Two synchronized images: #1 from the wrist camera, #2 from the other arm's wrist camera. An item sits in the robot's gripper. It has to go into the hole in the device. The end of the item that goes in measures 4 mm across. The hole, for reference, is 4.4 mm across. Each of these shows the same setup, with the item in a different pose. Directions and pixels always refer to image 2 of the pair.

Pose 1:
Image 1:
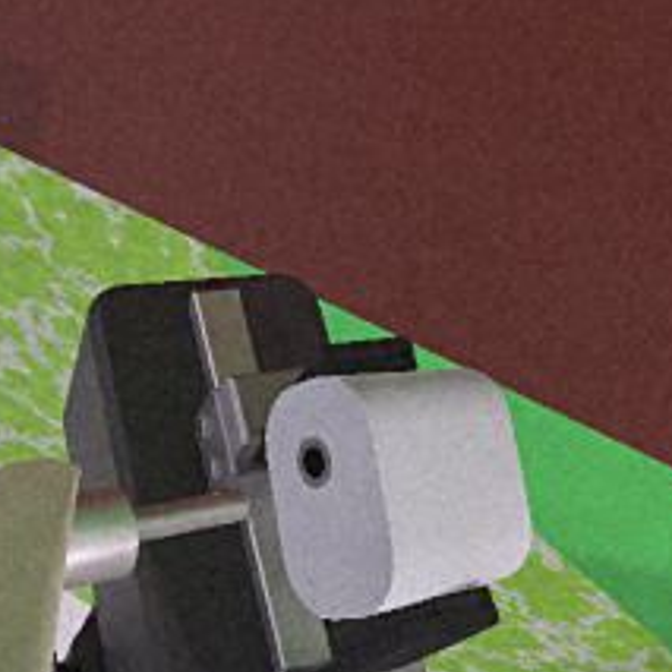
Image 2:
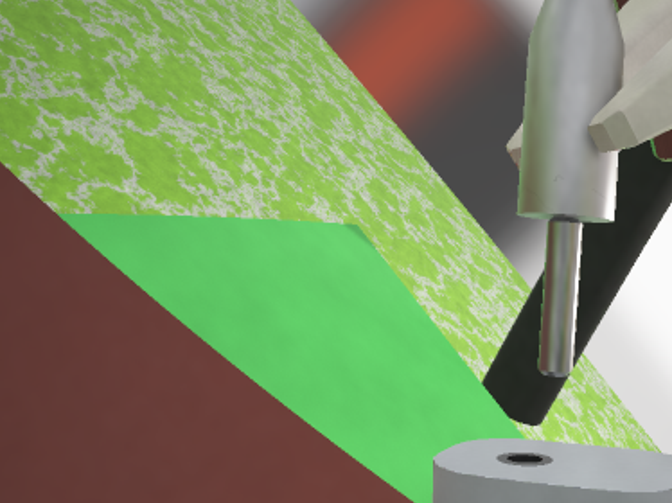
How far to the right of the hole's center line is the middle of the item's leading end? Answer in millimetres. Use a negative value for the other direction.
3.1

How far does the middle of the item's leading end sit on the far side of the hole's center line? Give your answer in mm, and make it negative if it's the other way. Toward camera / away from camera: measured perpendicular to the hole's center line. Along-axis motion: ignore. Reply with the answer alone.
-3.3

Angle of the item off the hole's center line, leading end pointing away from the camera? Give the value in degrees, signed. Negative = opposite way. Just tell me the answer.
3

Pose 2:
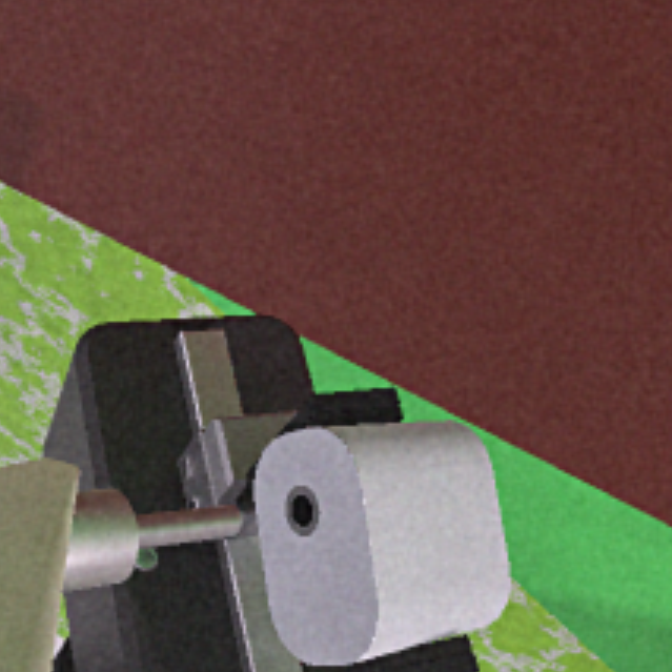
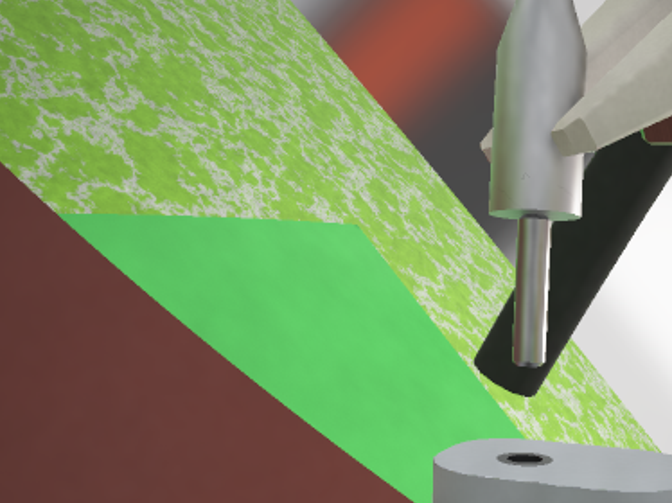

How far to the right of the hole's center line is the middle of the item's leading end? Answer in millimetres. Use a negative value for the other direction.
0.0

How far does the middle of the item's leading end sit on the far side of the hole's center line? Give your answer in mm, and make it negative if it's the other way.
0.0

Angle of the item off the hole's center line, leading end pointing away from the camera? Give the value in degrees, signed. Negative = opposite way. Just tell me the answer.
0

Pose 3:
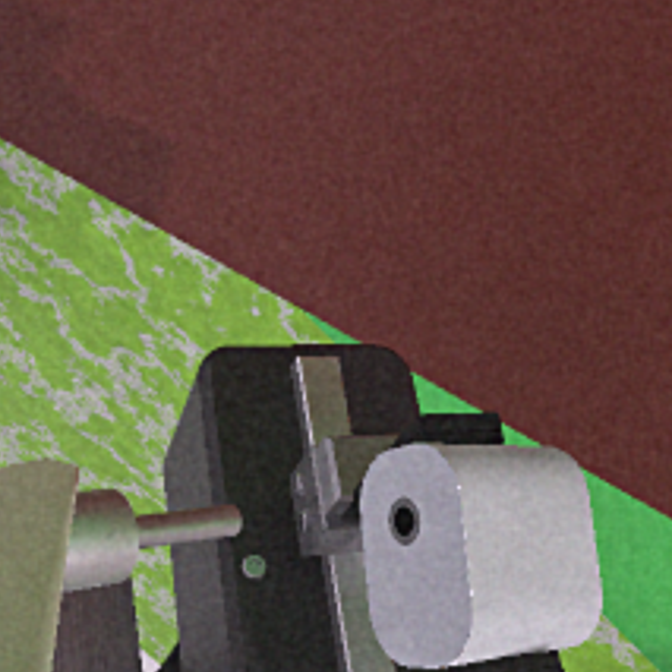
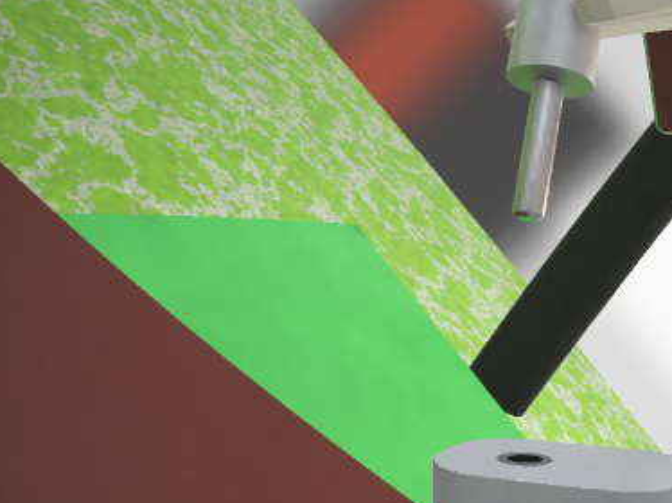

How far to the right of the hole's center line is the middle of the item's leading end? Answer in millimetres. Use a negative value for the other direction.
-0.8

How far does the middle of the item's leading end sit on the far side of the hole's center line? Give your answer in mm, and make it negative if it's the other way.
0.8

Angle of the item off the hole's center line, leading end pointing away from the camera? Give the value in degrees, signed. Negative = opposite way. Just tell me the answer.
-4

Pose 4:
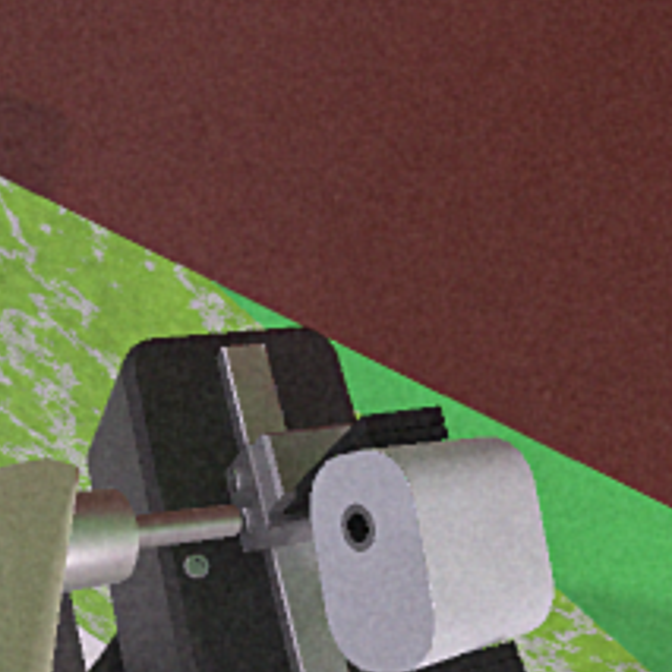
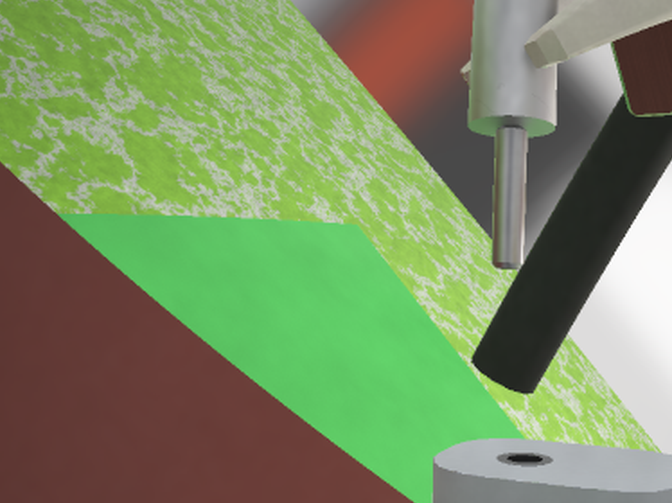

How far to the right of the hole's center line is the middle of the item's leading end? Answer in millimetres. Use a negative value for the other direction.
-3.0

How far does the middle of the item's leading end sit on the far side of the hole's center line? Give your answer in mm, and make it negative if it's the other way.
3.1

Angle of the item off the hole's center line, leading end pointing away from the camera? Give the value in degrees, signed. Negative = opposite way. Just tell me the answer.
-1

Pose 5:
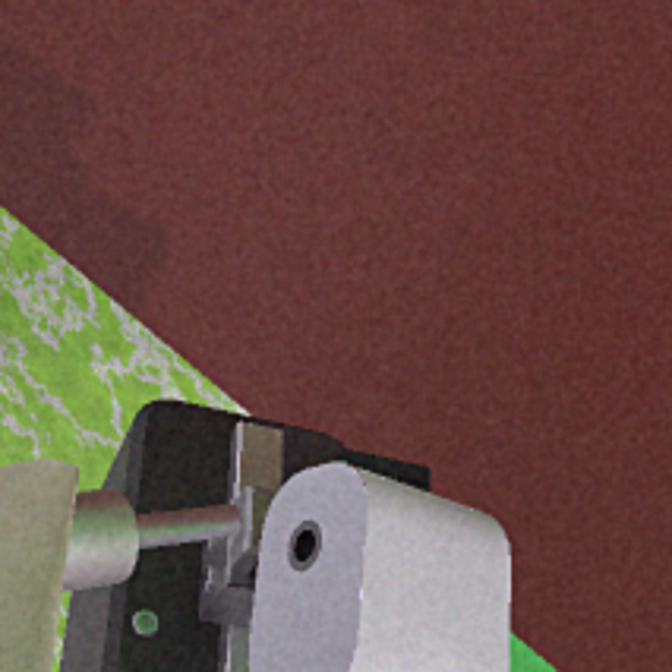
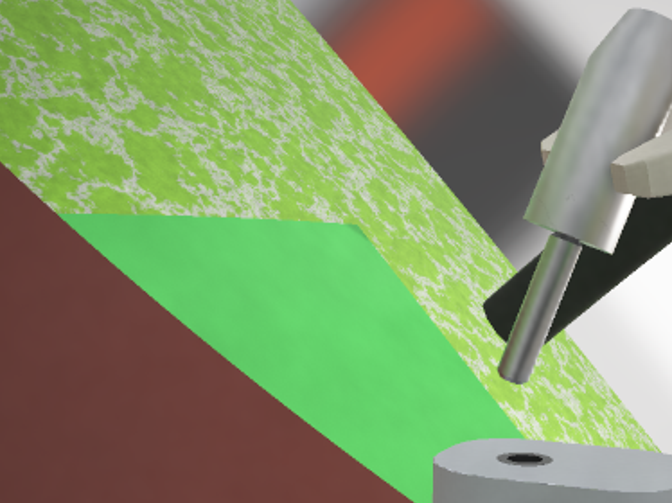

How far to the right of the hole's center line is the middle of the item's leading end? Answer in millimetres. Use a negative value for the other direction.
-2.0

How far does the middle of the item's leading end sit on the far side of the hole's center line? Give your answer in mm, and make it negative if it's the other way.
-1.7

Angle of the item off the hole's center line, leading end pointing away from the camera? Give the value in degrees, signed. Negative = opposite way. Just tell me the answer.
5

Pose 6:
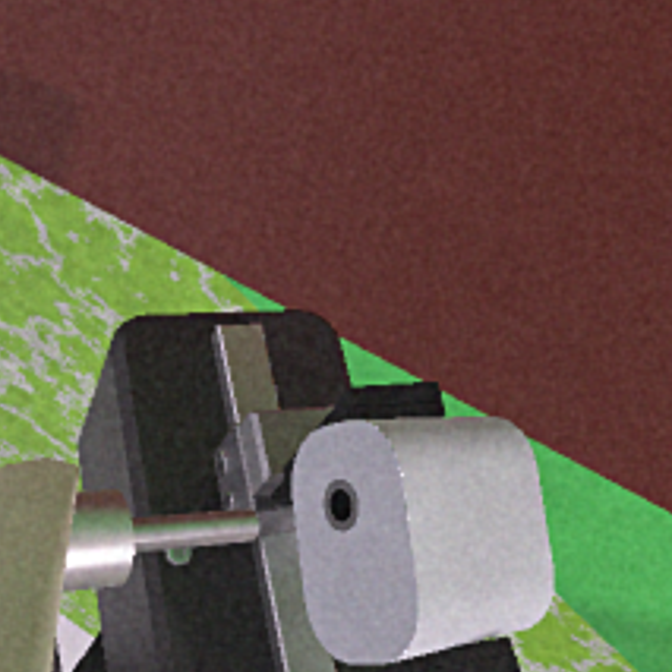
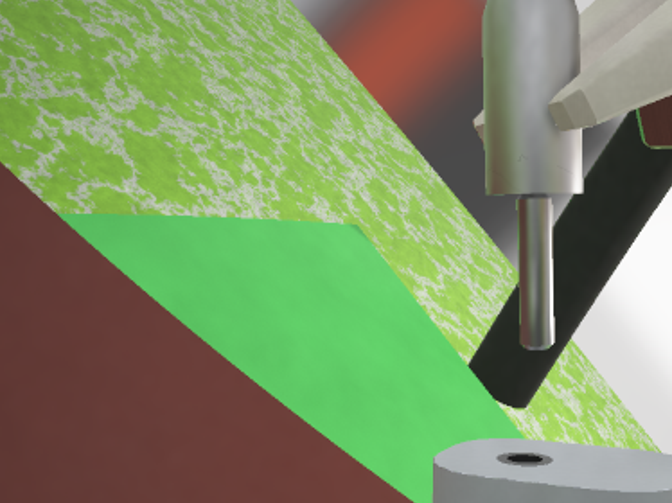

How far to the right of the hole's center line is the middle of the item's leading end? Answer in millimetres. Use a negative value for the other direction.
1.0

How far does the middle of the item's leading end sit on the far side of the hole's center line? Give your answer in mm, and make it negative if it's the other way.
-1.2

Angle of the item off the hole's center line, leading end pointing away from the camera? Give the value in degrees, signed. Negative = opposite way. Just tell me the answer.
8
